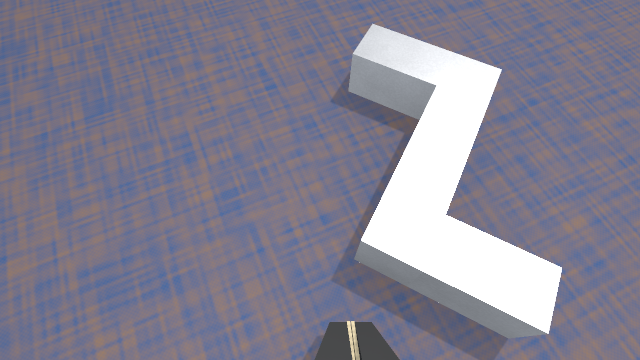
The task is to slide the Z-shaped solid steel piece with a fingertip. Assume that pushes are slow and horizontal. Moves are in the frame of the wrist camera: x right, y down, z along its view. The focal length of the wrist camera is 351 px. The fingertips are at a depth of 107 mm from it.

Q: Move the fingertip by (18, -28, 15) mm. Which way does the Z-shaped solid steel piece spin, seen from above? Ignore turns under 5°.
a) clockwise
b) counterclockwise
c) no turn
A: c

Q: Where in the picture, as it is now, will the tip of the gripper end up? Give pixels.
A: (399, 230)

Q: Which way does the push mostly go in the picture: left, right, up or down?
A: up
